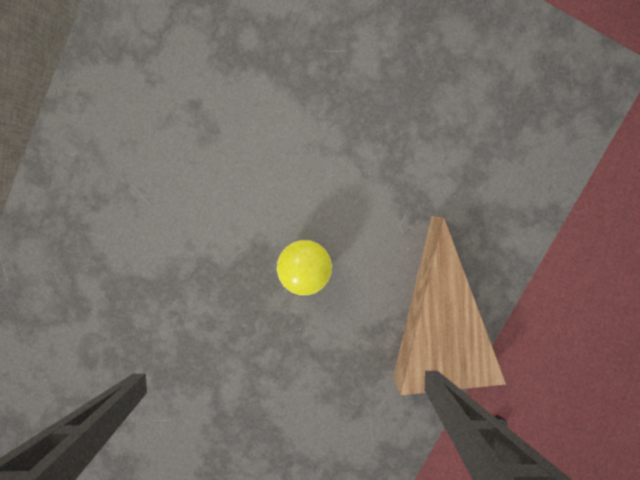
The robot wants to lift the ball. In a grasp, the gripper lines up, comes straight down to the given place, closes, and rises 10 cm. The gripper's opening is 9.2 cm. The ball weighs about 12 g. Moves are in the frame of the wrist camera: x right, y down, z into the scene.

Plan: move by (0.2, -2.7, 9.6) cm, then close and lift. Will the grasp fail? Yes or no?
No
